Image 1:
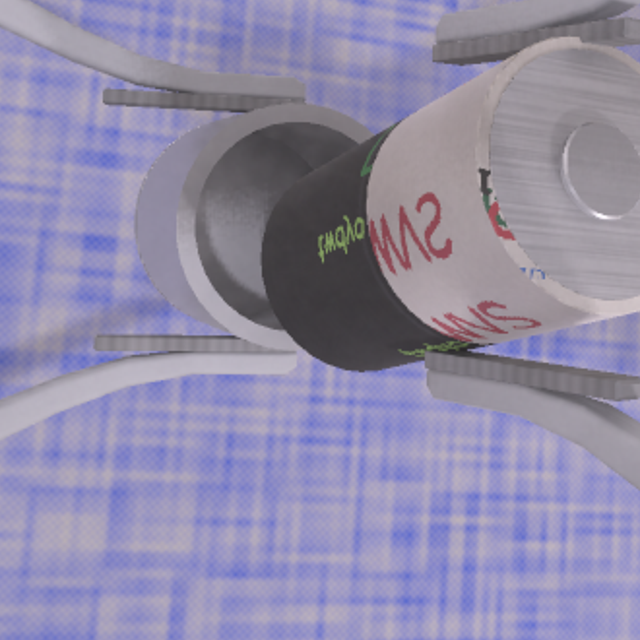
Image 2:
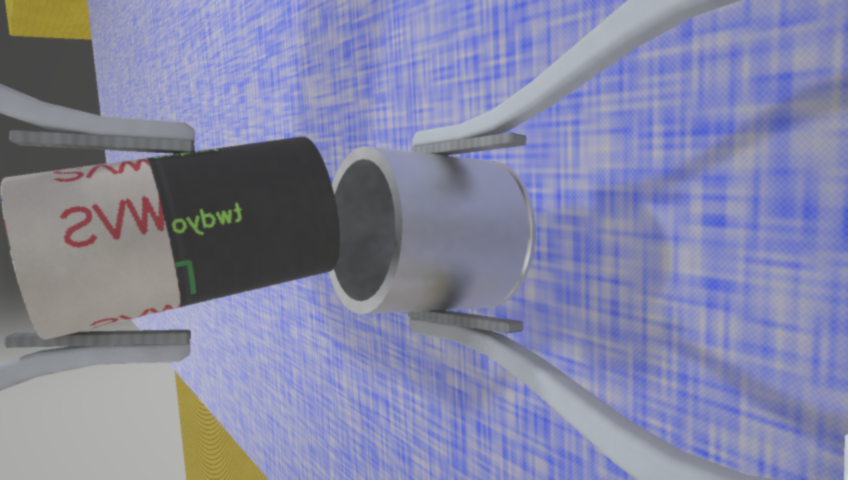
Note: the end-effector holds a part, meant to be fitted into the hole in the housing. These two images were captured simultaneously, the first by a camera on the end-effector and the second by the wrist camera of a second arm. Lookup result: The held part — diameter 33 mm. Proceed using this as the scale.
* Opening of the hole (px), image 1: (299, 226)
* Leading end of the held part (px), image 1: (357, 266)
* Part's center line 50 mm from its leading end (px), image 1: (543, 194)
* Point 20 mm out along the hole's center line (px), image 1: (340, 229)
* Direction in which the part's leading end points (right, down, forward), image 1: [-0.49, 0.21, 0.84]
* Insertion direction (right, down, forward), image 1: [-0.38, -0.01, 0.92]
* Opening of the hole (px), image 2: (359, 230)
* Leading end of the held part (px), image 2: (315, 204)
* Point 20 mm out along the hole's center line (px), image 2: (278, 227)
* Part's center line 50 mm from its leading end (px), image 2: (85, 248)
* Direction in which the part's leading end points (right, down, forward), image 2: [0.88, -0.20, 0.42]
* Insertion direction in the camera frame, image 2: [0.84, 0.02, 0.55]
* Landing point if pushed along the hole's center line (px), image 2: (346, 206)
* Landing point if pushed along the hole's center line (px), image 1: (340, 264)
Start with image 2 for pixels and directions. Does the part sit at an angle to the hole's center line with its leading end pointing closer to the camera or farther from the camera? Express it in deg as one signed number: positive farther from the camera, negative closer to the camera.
-7
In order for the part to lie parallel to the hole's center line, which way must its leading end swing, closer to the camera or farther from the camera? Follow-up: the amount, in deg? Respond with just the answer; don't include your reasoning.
Farther, 7°
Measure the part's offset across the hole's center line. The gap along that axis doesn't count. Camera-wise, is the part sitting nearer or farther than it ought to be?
farther
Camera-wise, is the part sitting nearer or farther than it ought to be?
farther
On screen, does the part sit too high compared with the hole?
Yes
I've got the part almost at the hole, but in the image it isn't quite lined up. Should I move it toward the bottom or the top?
bottom
